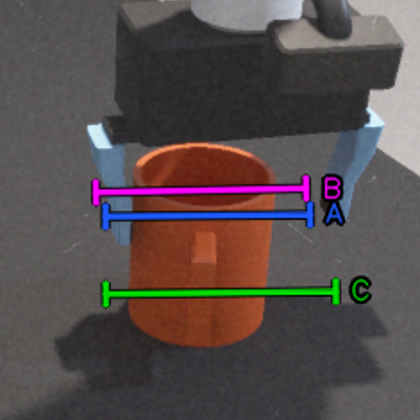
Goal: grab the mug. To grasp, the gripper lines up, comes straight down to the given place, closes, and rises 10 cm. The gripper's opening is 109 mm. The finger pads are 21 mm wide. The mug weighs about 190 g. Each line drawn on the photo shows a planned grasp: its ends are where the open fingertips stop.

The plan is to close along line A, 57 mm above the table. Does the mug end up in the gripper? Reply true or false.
true
